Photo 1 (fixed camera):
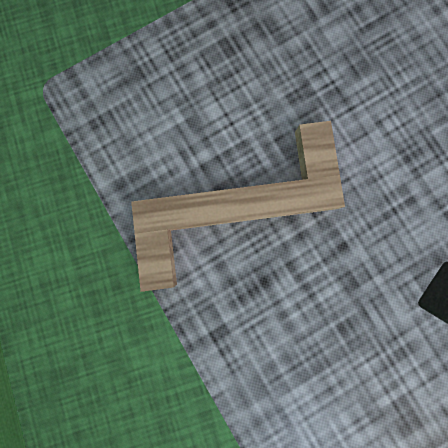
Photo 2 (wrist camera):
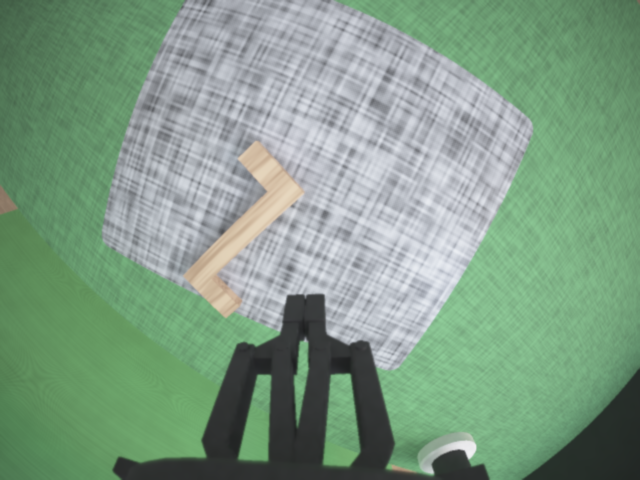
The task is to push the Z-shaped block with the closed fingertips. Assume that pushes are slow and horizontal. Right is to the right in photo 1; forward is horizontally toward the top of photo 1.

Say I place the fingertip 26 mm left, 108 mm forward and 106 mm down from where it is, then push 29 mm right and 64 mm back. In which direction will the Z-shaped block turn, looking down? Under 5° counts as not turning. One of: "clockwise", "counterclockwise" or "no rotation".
clockwise
